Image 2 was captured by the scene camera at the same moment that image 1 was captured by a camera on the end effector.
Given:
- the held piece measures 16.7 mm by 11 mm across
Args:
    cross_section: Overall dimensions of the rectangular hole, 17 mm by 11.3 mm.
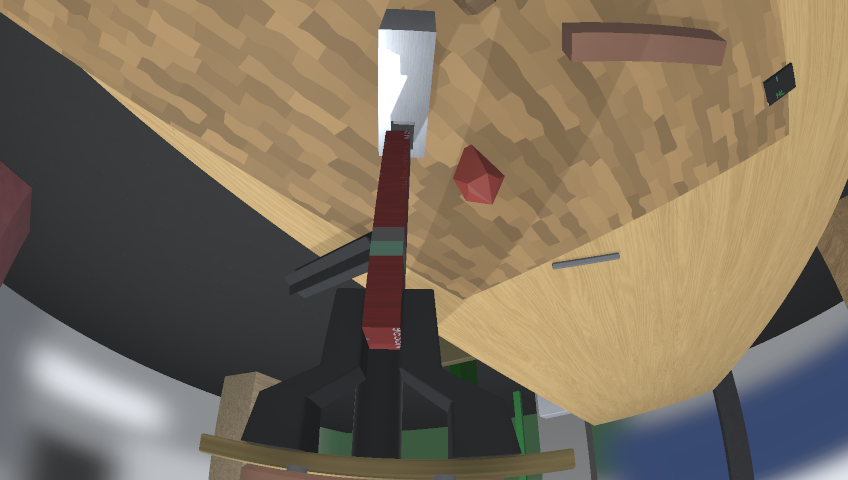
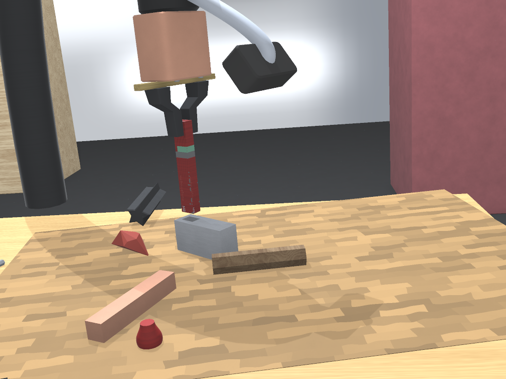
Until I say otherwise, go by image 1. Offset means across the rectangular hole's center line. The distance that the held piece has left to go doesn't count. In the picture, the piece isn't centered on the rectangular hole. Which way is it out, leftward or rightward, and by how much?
Leftward, 1.4 mm

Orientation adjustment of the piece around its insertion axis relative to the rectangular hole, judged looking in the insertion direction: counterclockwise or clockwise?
clockwise

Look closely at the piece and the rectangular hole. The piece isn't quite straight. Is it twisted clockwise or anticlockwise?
anticlockwise
